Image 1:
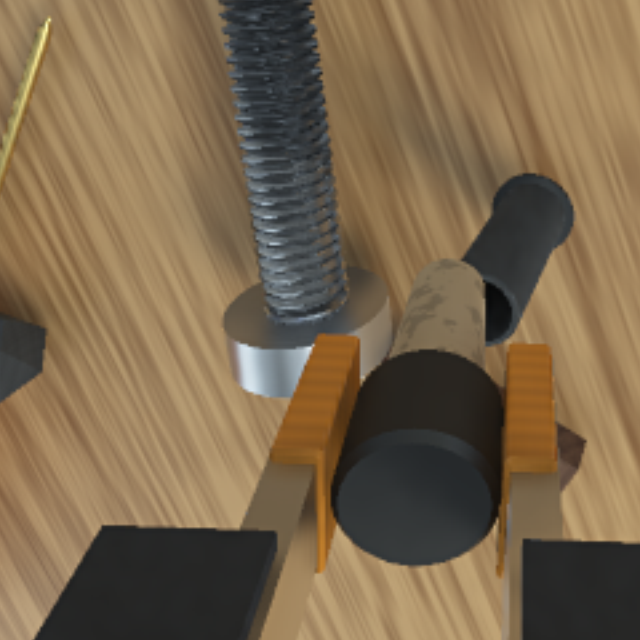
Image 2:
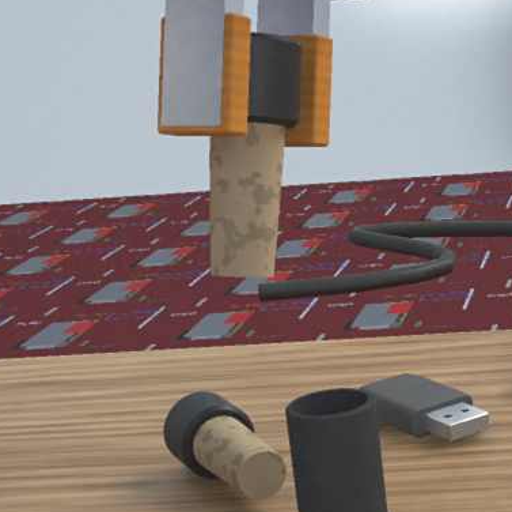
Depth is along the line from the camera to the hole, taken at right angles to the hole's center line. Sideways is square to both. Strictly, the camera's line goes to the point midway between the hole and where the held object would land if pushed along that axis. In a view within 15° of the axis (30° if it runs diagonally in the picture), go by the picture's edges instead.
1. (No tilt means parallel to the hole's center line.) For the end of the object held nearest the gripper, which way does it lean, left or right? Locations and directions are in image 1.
right
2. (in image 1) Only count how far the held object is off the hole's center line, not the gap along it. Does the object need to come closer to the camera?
No.
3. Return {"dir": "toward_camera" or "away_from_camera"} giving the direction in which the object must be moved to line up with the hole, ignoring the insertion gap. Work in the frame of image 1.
{"dir": "away_from_camera"}
